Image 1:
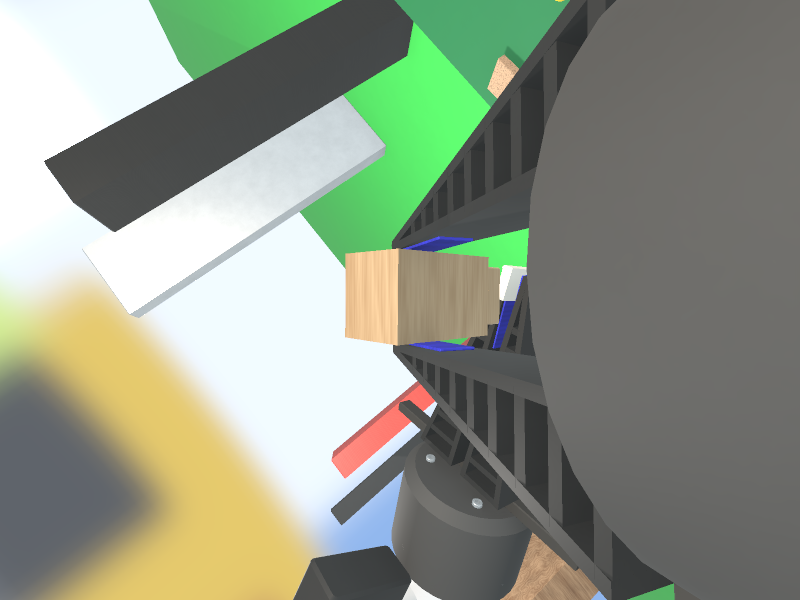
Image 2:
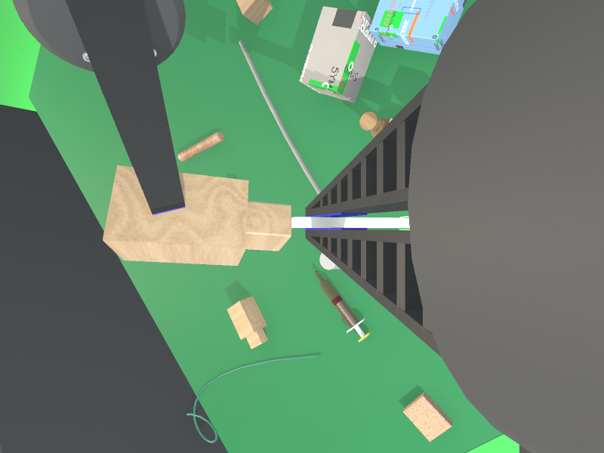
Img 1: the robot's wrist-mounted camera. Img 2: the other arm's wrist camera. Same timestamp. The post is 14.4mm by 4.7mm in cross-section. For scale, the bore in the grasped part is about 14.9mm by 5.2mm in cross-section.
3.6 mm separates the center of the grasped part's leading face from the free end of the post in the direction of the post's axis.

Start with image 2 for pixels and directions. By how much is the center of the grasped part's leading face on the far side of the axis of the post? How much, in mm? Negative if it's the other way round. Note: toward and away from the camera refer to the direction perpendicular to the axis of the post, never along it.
-6.9
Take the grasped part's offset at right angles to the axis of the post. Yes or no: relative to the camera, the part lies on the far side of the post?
No
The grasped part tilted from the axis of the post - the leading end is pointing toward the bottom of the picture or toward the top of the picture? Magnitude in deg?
4.5° down
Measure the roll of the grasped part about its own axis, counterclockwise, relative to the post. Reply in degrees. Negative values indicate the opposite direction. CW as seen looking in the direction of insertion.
18.2
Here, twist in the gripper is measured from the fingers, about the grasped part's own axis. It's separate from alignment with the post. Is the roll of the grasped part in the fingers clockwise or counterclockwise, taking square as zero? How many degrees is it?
2.3° clockwise
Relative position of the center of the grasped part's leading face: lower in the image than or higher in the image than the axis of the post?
lower
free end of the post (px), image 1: (501, 282)
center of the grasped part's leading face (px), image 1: (486, 295)
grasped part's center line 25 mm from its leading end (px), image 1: (447, 295)
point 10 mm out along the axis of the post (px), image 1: (485, 281)
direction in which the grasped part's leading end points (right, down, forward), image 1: [0.75, -0.02, 0.67]
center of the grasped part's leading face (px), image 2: (284, 229)
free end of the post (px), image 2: (289, 222)
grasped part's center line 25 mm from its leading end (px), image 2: (224, 224)
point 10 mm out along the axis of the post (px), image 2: (267, 222)
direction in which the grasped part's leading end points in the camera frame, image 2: [0.96, 0.08, 0.25]
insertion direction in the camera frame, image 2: [0.97, 0.00, 0.26]
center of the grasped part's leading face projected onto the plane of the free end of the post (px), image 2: (292, 229)
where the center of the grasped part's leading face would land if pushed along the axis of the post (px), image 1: (491, 295)
